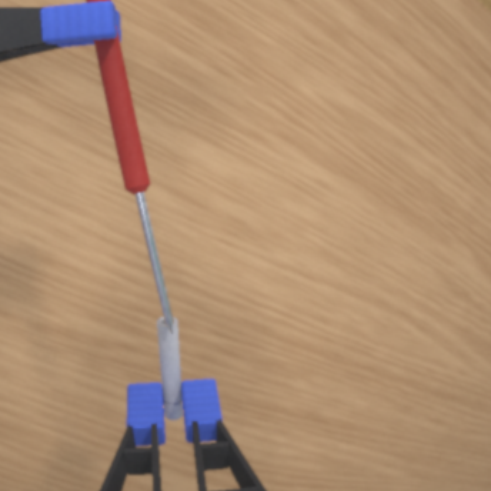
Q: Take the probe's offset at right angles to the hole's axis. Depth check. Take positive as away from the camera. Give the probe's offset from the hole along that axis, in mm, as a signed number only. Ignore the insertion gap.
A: -6.6
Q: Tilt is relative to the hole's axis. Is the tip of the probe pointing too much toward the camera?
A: Yes
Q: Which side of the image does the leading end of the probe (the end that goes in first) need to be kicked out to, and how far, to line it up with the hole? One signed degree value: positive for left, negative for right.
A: 10°
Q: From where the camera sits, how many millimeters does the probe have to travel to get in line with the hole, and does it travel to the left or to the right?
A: 1.2 mm, to the left
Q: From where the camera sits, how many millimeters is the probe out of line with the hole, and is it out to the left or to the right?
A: 1.2 mm, to the right
